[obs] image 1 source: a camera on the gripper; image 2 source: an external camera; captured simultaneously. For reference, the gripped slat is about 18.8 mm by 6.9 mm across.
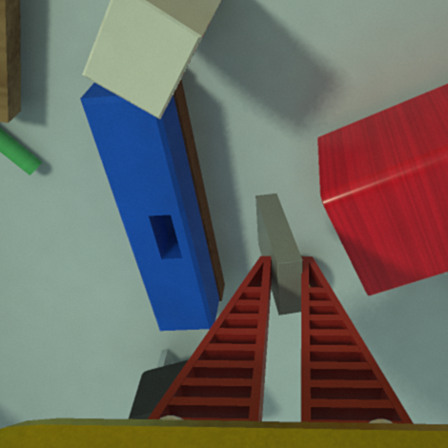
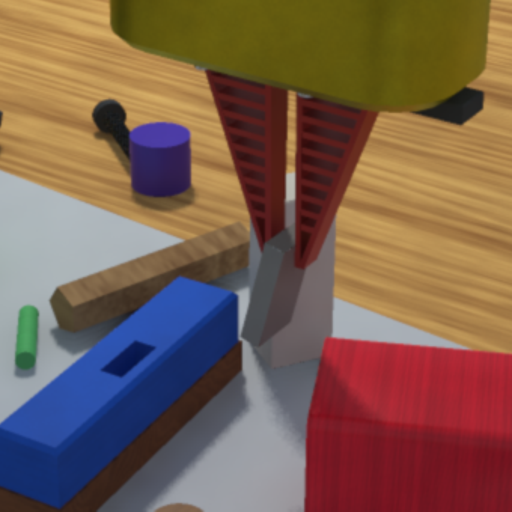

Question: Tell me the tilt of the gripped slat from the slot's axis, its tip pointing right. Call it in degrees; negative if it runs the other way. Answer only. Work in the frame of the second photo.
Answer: -11
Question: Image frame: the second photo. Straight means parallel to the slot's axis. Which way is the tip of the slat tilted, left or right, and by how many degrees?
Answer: Left, 11 degrees
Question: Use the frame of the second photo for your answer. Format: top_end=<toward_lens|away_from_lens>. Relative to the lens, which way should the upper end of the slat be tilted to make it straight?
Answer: top_end=away_from_lens
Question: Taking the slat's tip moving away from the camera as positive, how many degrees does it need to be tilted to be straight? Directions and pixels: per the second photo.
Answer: -7°
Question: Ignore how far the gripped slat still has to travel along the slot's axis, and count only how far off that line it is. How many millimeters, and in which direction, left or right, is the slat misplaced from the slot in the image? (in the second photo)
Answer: 43.2 mm, right
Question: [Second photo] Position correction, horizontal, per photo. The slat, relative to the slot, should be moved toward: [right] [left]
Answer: Left
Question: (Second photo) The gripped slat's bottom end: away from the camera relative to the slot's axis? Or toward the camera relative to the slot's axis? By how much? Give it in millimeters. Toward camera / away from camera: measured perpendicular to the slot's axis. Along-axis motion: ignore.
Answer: 8.0 mm toward
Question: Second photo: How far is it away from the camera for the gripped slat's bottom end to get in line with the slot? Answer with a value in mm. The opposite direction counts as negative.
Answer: 8.0
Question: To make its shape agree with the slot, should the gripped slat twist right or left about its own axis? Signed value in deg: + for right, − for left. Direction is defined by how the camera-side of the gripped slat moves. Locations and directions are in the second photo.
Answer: 4
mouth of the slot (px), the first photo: (165, 237)
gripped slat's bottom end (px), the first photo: (267, 219)
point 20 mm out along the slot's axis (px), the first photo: (154, 271)
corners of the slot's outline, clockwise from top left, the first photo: (148, 215), (170, 214), (182, 258), (161, 259)
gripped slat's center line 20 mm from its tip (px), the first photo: (278, 254)
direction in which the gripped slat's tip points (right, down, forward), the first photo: [-0.20, -0.60, 0.77]
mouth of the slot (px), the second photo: (128, 358)
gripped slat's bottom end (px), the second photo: (265, 329)
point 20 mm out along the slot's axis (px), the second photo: (126, 304)
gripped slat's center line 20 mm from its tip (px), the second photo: (279, 279)
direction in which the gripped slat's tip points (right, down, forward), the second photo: [-0.22, 0.83, 0.51]
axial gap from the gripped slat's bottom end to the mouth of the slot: 14.8 mm
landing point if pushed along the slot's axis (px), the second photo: (265, 370)
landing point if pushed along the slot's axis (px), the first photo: (269, 195)
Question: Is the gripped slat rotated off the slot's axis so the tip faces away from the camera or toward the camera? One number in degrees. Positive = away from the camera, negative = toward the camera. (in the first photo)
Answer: 5
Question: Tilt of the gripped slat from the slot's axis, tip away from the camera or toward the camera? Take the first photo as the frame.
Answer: away
